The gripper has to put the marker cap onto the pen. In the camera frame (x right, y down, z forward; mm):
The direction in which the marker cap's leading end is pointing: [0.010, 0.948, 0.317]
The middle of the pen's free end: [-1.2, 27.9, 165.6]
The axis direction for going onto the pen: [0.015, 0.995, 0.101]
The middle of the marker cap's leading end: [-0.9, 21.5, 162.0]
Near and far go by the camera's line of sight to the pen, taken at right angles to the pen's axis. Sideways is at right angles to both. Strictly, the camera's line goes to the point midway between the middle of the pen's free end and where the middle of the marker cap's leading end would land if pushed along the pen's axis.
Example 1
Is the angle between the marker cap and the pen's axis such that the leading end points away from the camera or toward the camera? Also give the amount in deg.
13 degrees away
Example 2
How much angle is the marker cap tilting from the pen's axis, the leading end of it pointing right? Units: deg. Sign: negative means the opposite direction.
0
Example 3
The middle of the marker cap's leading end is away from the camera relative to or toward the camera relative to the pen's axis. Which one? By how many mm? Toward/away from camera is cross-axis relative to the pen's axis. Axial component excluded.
3 mm toward
